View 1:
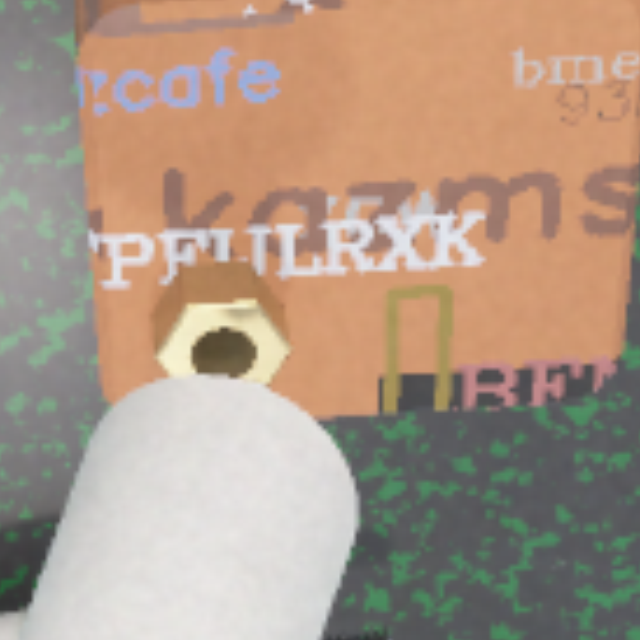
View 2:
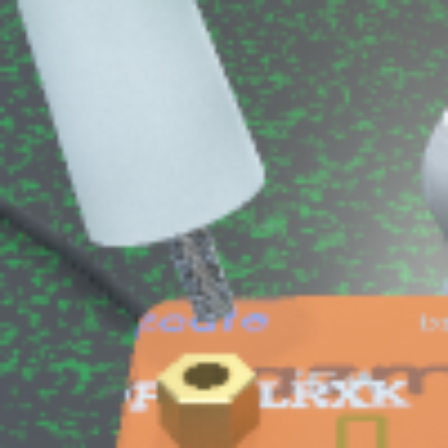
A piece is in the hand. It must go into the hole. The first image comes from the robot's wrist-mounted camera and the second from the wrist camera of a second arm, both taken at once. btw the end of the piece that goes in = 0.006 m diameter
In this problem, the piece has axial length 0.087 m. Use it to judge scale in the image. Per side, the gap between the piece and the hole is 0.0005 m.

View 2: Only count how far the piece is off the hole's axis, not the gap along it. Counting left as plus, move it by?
1.8 mm
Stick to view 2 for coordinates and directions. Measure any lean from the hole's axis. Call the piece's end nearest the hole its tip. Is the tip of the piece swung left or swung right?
It's swung right.
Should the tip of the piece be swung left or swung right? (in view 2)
It should be swung left.
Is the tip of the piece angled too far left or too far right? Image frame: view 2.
Too far right
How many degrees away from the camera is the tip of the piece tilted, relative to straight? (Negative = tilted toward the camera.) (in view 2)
-8.5°
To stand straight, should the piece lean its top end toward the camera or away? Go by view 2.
toward
